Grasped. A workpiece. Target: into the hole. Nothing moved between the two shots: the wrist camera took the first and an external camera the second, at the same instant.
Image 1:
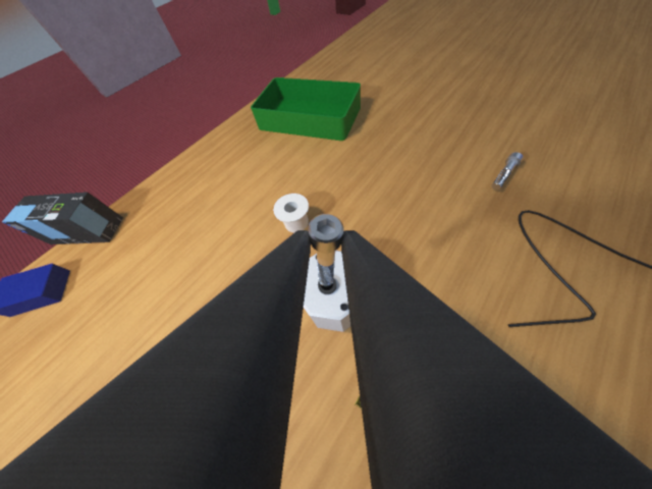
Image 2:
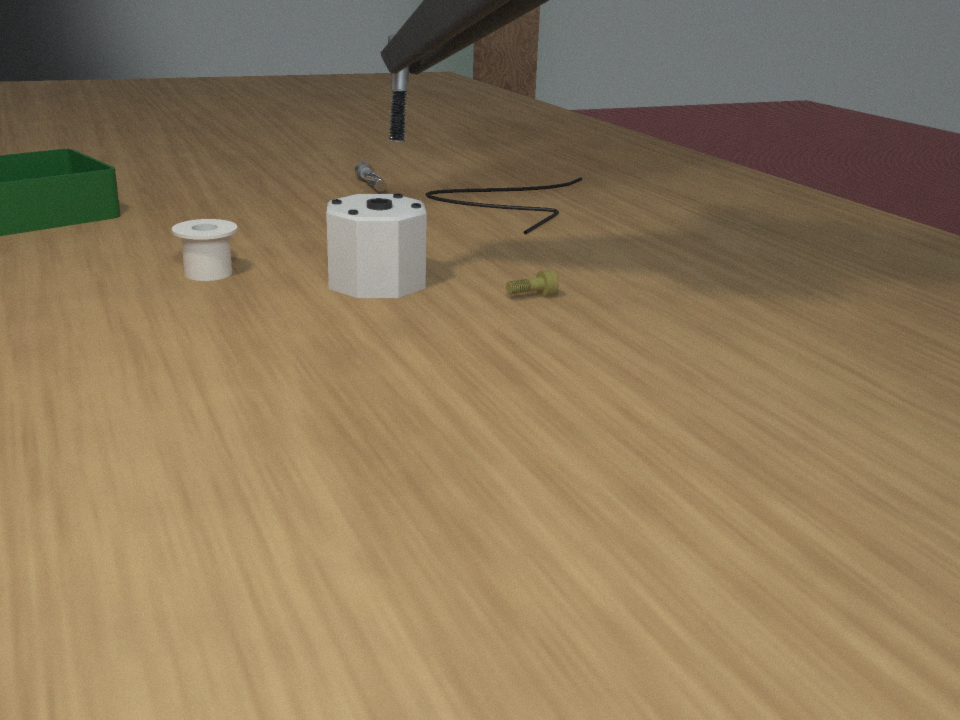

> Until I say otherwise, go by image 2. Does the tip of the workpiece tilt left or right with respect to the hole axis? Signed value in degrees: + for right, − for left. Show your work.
Tip at (396, 140)
30 mm back along its center line: (399, 86)
If it were straight, that would be at (396, 87)
The difference has a component of 2.9 px right
At about 1.78 px/mm, that's 2.9 / 1.78 = 1.6 mm
Its rear end leans asin(1.6 / 30) = 3° that way, so its tip points left
Answer: -3
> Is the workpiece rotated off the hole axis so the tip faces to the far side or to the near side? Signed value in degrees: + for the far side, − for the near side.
-6
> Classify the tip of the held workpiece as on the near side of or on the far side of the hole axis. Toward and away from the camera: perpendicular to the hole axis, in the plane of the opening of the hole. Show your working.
Image 2: tip at (396, 140), hole at (379, 201)
Image 1: tip at (325, 278), hole at (327, 284)
Let g be the gap along the axis, d the offset away from image 2's camera, and s the offset to the right in image 2
s ≈ 10.2 mm
In image 2 it looks 34.3 mm out along the axis: 0.97 g + 0.24 d = 34.3
In image 1 it looks 0.3 mm across the axis (right is positive): 0.95 d + 0.31 s = 0.3
Solving: g = 36.1 mm, d = -3.0 mm
Answer: Near side
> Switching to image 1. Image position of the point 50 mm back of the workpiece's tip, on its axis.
(325, 236)
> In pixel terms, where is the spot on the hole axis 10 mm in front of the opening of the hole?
(325, 279)
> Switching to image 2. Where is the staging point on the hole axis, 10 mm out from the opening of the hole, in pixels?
(379, 184)
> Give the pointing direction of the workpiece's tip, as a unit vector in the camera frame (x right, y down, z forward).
[-0.08, 0.95, 0.30]
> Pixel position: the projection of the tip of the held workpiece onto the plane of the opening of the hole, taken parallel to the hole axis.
(396, 202)
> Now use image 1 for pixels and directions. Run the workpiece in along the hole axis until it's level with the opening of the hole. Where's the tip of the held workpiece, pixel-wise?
(331, 296)
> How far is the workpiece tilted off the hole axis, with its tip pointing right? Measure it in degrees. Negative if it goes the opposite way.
-6
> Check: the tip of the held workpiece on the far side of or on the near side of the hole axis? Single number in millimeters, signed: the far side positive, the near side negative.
-10.6
